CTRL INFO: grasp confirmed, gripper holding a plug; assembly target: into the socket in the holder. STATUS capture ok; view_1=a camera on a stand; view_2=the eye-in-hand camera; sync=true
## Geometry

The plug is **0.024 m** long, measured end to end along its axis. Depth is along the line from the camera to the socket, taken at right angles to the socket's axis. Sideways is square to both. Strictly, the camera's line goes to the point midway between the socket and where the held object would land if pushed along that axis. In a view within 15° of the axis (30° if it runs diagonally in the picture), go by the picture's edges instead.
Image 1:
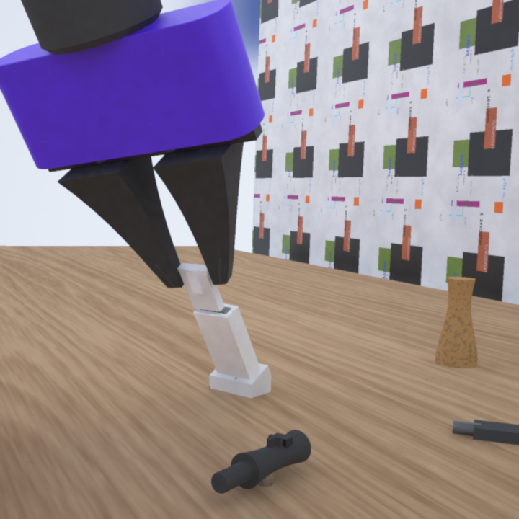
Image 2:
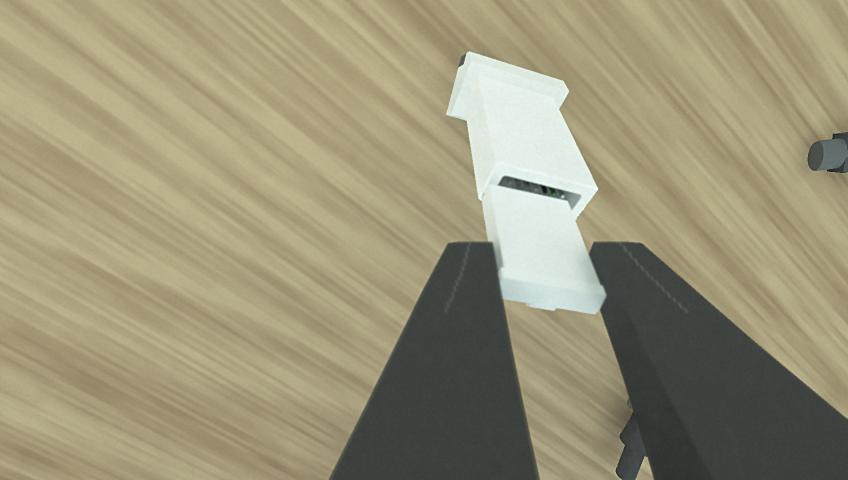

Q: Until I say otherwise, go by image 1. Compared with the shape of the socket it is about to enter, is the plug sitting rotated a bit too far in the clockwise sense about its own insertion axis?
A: No
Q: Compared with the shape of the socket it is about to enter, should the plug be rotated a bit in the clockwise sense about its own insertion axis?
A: Yes
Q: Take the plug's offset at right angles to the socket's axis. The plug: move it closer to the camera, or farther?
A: Closer
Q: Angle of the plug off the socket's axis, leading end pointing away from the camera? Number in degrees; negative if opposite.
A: 0
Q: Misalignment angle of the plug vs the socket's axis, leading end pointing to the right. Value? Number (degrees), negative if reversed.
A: 0
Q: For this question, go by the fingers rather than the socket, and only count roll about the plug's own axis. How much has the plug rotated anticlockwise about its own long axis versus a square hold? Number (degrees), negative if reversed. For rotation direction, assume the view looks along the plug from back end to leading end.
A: -15
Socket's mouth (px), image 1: (215, 308)
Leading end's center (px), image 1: (209, 307)
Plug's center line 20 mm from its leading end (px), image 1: (196, 274)
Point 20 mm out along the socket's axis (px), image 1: (202, 275)
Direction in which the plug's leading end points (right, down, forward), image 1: [0.27, 0.84, 0.47]
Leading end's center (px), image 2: (524, 200)
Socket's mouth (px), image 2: (538, 194)
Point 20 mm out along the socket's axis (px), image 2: (561, 269)
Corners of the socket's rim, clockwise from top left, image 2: (503, 174), (583, 195), (570, 213), (492, 194)
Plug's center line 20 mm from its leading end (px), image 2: (545, 276)
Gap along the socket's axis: 1.2 mm
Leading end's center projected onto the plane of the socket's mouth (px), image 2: (523, 196)
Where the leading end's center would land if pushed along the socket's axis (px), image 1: (209, 309)
